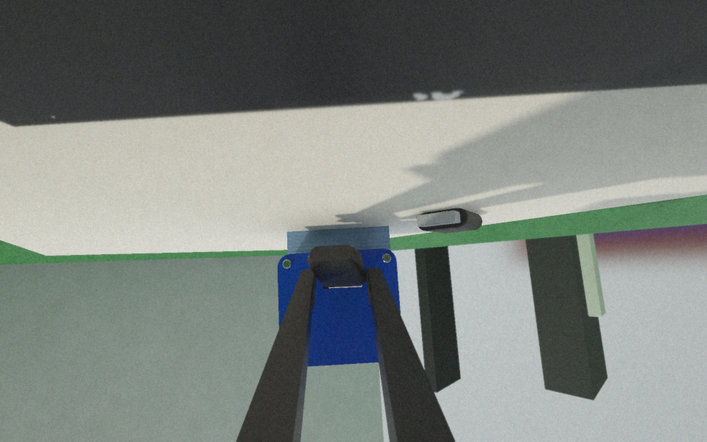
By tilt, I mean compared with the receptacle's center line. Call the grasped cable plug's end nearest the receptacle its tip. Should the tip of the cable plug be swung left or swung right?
It should be swung left.
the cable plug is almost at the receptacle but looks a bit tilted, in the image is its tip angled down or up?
its tip is angled down.
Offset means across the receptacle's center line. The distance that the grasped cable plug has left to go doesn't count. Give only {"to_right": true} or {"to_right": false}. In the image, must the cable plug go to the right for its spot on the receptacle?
{"to_right": false}
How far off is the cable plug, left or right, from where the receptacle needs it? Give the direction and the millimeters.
3 mm right
